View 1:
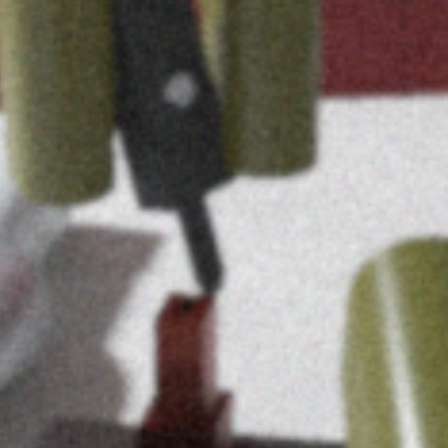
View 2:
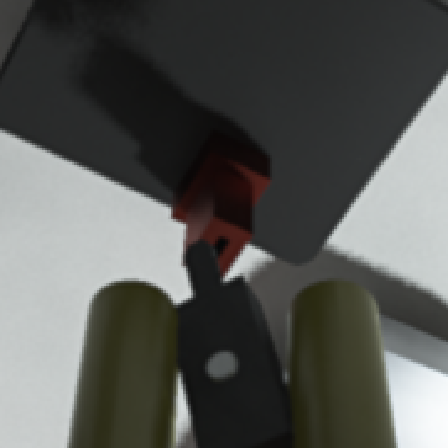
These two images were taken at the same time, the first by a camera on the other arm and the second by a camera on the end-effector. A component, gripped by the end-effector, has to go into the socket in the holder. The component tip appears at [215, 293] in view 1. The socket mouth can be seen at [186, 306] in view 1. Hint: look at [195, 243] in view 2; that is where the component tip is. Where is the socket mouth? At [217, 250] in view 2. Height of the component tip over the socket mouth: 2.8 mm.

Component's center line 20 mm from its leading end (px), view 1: [176, 151]
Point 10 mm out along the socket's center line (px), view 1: [185, 236]
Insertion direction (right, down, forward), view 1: [0.01, 0.91, 0.41]
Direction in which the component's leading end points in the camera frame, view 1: [0.26, 0.90, 0.34]
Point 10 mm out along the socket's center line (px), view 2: [214, 289]
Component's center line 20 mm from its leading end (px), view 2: [221, 337]
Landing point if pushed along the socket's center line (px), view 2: [196, 232]
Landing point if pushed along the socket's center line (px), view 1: [214, 313]
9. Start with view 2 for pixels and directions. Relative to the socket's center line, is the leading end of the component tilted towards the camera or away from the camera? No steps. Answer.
Towards
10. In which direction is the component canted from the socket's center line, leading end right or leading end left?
Left
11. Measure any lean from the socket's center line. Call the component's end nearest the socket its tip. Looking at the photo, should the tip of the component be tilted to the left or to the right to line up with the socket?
To the right.
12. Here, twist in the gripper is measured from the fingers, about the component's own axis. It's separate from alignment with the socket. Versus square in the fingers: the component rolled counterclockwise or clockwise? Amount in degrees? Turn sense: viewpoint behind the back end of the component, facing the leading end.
24° counterclockwise
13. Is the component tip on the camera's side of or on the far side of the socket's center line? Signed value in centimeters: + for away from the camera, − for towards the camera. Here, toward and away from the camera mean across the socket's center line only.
-0.30
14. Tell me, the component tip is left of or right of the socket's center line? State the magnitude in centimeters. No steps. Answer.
0.32 cm left
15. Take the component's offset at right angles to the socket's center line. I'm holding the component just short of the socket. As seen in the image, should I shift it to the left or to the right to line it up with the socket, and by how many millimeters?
To the right, 3.2 mm
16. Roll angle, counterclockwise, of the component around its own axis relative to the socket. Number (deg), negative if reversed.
-37
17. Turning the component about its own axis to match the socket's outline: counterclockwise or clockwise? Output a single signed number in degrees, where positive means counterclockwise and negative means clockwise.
37
